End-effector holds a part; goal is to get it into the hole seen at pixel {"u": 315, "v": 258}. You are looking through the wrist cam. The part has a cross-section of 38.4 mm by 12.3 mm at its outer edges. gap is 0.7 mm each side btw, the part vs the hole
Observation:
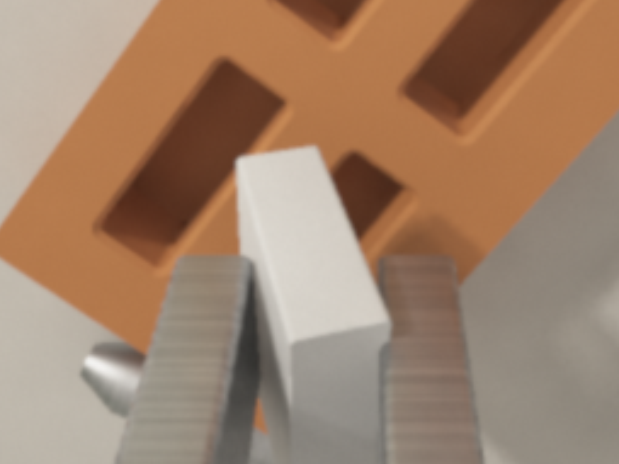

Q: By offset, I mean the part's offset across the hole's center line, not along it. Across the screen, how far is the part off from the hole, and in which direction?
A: 6.2 mm to the left
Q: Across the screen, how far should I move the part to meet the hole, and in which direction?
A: 6.2 mm to the right
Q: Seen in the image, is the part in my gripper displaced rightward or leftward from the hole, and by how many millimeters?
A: Leftward, 6.2 mm
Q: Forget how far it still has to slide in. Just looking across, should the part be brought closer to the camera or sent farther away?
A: farther away
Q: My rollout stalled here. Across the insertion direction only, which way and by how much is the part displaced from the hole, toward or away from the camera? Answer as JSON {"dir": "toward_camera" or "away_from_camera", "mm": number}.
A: {"dir": "toward_camera", "mm": 7.8}
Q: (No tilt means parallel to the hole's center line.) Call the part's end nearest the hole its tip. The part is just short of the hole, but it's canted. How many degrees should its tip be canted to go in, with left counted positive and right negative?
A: -22°
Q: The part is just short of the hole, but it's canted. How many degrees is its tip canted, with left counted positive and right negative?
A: +22°
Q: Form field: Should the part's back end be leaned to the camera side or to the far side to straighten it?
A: The back end should be leaned 12° to the camera side.
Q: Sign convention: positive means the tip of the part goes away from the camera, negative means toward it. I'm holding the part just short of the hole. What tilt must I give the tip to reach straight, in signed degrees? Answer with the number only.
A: 12
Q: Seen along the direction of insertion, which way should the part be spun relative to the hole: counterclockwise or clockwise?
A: It should be spun clockwise.
